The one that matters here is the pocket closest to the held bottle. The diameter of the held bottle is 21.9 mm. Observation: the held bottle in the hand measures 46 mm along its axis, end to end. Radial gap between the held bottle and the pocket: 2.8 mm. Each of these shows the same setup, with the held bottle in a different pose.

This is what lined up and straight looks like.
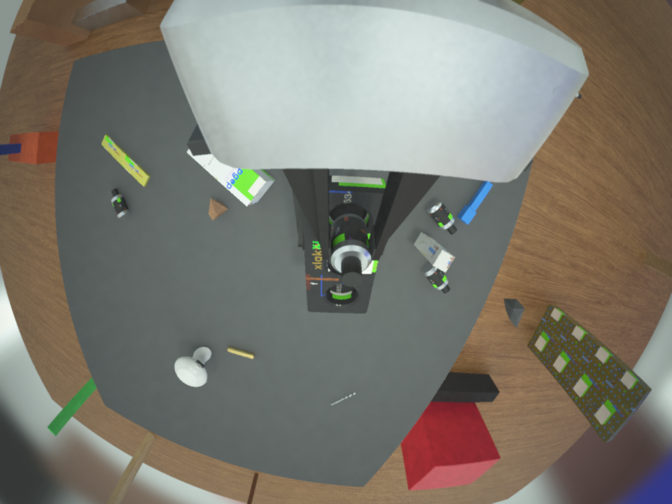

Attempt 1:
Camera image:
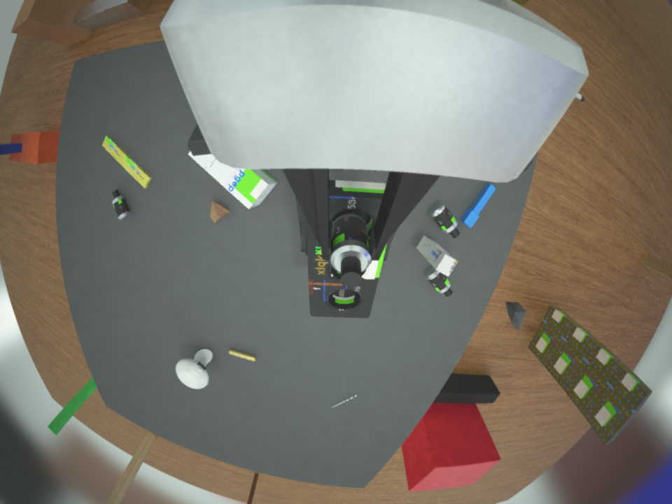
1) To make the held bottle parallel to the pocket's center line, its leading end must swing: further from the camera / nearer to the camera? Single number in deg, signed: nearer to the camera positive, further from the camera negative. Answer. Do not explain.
0

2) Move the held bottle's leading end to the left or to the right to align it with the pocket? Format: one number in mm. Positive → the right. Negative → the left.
1.9

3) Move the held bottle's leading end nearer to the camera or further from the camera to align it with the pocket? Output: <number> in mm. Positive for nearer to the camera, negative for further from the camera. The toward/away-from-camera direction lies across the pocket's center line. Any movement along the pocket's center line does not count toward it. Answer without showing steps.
-2.0
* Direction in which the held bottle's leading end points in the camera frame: [0.02, -0.66, 0.75]
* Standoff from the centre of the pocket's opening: 0.2 mm

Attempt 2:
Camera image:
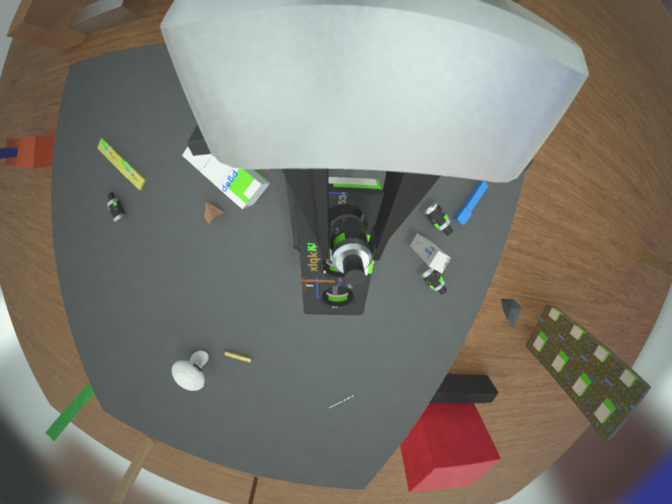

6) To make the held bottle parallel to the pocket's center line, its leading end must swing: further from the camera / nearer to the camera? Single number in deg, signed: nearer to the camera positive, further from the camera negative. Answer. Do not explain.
2

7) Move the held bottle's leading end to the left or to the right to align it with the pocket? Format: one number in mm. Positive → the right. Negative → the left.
-1.7

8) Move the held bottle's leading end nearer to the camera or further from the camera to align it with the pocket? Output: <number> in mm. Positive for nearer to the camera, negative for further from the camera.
0.7
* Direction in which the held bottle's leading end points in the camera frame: [-0.06, -0.62, 0.78]
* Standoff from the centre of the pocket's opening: 3.1 mm

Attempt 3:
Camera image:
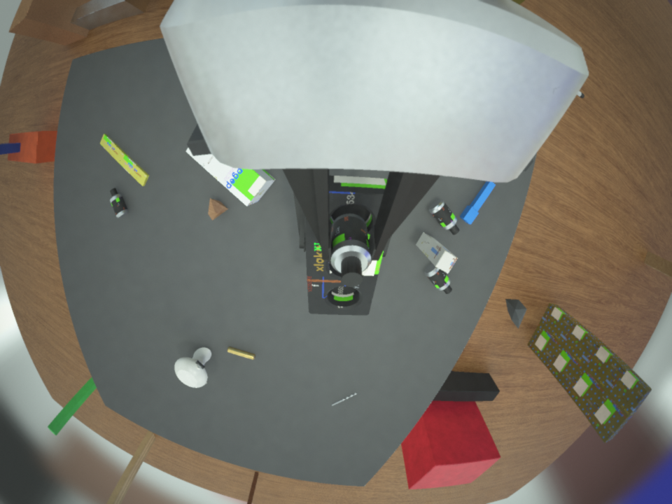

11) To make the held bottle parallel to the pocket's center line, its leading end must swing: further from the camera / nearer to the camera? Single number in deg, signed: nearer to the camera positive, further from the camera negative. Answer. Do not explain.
0

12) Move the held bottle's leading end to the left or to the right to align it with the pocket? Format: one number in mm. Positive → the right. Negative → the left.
1.6

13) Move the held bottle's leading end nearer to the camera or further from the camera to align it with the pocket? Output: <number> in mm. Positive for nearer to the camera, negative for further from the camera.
1.3
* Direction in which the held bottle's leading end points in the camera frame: [0.01, -0.66, 0.75]
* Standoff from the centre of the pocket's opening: 0.1 mm

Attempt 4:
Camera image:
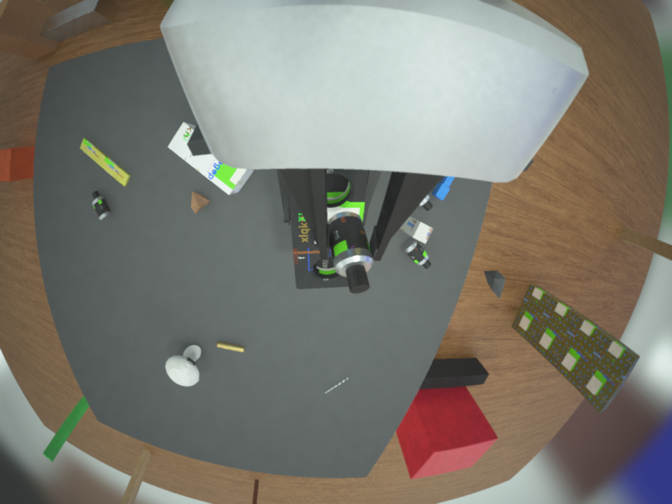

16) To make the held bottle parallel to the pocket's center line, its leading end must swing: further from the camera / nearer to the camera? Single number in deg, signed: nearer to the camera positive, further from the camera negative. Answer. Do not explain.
-17

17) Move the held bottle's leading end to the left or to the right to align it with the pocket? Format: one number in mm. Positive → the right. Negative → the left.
-3.2

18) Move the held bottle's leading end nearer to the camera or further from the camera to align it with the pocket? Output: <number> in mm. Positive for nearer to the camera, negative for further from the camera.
5.6
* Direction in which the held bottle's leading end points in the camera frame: [-0.17, -0.84, 0.51]
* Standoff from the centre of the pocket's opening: 28.4 mm

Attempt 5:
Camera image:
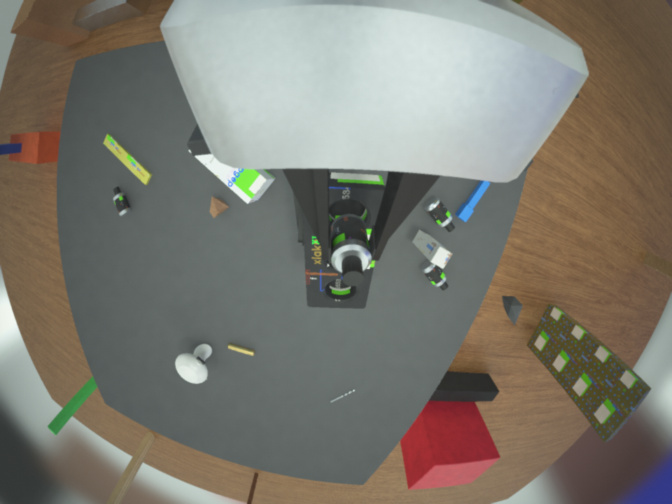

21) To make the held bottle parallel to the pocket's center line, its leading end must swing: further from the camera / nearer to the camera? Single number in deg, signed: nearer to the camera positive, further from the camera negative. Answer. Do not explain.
1

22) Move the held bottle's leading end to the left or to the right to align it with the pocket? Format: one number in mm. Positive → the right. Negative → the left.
-0.4

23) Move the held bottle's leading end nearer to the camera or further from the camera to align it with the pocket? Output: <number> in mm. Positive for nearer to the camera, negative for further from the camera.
0.0
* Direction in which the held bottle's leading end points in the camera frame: [-0.02, -0.64, 0.77]
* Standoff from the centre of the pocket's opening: 9.7 mm

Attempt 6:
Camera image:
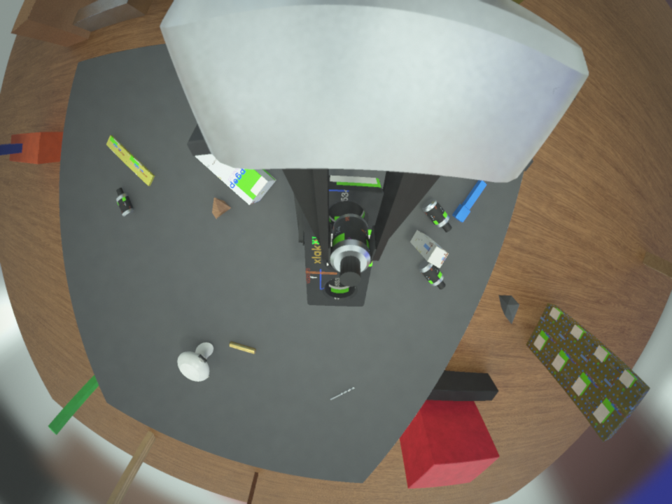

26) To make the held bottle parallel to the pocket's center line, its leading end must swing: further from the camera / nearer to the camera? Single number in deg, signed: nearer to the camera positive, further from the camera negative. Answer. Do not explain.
0

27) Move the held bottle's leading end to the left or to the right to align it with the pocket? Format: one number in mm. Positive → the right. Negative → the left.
-2.7

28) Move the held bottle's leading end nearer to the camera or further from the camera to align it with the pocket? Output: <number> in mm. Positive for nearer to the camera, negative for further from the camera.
-5.2
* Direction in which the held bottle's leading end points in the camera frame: [0.05, -0.65, 0.76]
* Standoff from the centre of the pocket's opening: 15.9 mm
